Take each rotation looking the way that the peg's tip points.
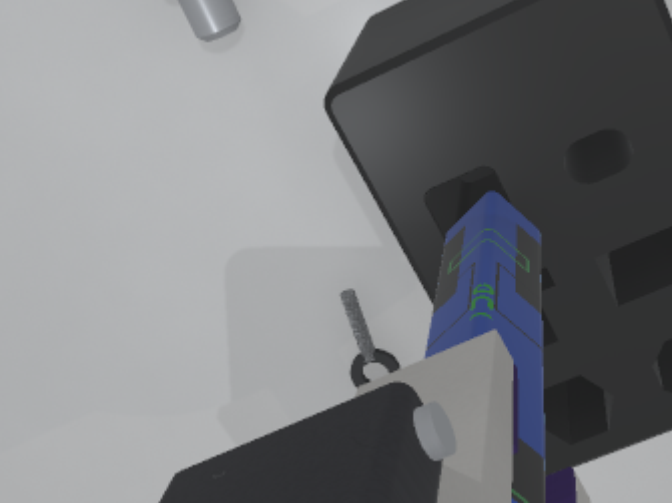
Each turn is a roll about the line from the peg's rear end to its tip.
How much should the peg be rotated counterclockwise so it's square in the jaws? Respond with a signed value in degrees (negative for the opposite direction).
-21

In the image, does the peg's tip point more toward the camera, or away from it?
Away
